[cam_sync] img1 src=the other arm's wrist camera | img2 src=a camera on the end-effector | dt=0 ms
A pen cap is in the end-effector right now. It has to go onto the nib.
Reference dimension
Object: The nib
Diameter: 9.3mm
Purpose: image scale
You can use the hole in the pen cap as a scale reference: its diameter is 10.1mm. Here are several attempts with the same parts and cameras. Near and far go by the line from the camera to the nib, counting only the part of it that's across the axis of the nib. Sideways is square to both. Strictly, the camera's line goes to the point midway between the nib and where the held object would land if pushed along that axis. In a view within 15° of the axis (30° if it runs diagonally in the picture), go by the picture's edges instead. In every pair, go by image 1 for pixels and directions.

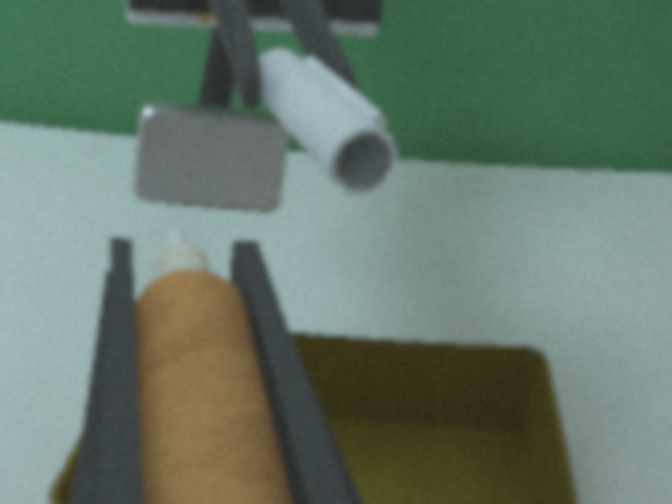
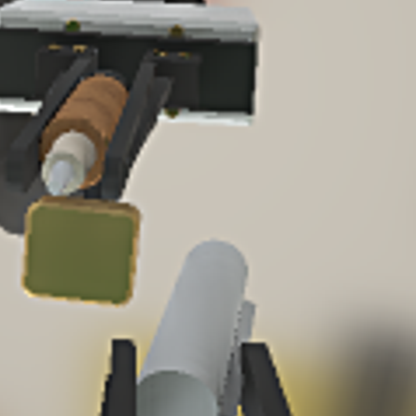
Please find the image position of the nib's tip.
(177, 236)

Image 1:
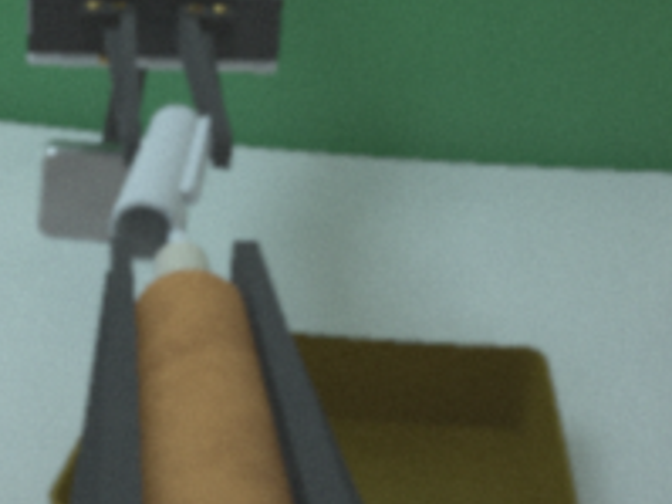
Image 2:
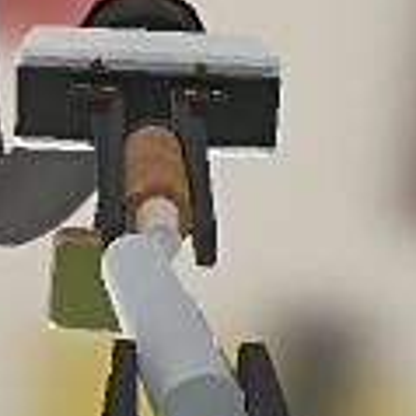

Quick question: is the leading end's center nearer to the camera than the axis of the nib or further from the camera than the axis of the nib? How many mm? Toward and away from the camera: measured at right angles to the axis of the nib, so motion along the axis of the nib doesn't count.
0 mm

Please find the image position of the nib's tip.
(177, 236)
